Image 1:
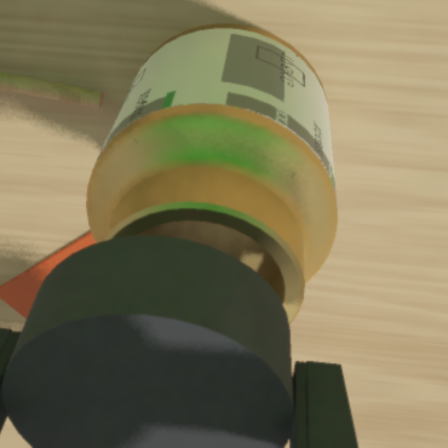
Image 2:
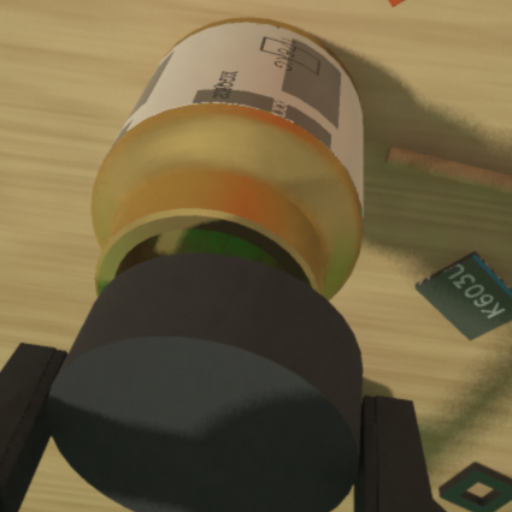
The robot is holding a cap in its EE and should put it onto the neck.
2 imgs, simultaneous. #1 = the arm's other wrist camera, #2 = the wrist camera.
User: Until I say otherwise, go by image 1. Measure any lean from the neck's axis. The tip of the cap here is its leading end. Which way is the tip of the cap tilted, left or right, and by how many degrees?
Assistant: Left, 2 degrees
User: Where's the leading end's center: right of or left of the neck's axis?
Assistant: left
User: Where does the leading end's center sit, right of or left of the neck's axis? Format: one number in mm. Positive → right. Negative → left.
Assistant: -6
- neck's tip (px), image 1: (198, 288)
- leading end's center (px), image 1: (161, 331)
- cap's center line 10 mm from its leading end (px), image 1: (154, 373)
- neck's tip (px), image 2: (206, 302)
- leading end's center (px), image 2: (223, 358)
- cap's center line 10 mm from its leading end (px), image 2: (211, 402)
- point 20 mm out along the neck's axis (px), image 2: (185, 382)
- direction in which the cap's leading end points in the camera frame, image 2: [0.14, -0.54, 0.83]
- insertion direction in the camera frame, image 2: [0.10, -0.55, 0.83]
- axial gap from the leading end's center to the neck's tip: 13 mm
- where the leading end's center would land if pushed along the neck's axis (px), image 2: (234, 307)
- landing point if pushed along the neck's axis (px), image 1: (172, 285)
